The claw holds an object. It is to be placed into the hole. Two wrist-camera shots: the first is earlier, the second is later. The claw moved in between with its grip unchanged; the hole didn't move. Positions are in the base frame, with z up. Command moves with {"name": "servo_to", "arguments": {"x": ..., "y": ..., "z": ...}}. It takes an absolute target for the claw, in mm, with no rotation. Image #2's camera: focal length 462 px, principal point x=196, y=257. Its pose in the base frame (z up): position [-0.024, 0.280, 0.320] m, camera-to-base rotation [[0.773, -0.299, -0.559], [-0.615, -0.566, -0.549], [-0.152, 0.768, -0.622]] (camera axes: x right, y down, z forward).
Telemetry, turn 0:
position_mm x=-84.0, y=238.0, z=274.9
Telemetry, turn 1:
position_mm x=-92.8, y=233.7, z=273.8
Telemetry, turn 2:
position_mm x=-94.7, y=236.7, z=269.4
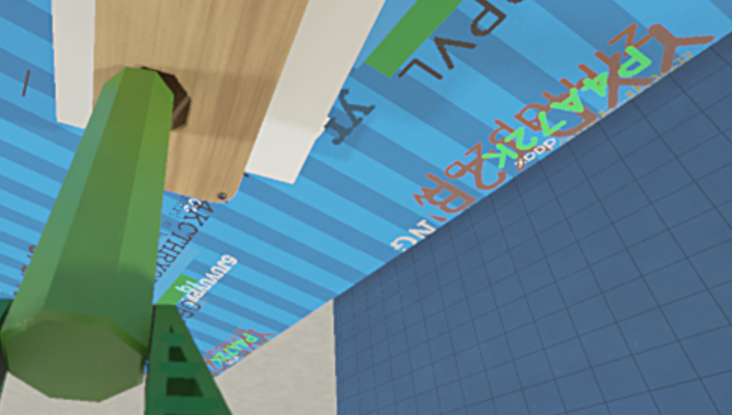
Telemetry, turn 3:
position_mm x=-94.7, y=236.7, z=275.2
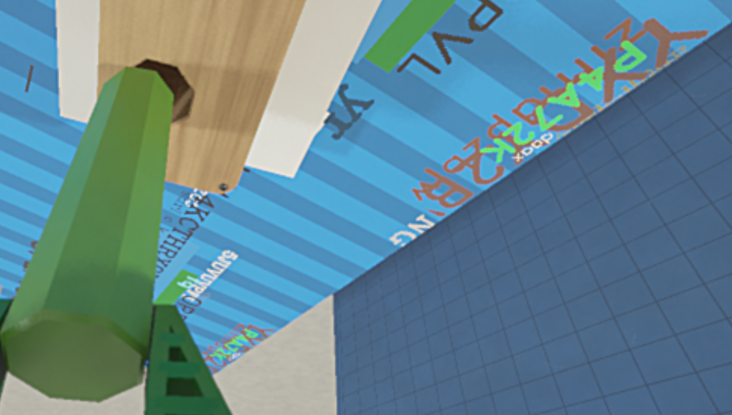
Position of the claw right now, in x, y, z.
x=-94.7, y=236.7, z=275.2
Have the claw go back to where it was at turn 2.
{"name": "servo_to", "arguments": {"x": -94.7, "y": 236.7, "z": 269.4}}
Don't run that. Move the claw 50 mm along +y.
{"name": "servo_to", "arguments": {"x": -94.7, "y": 286.7, "z": 275.2}}
